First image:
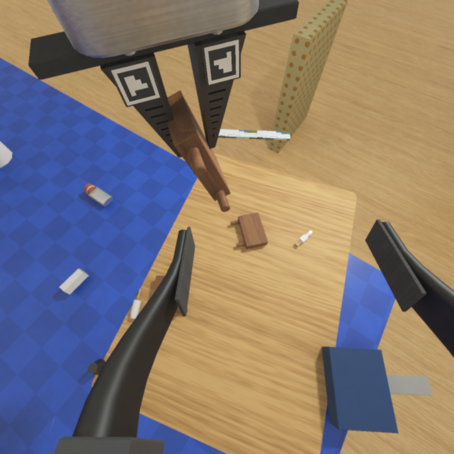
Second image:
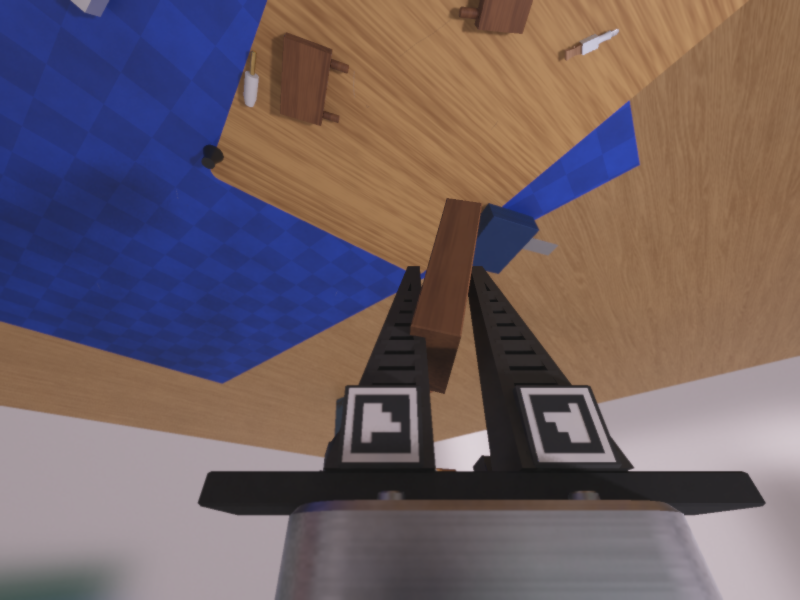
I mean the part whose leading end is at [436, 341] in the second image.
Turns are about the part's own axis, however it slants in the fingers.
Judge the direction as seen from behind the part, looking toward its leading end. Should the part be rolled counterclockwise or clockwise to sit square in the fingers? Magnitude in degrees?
15° counterclockwise
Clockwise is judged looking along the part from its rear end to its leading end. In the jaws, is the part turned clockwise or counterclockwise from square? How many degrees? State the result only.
15° clockwise
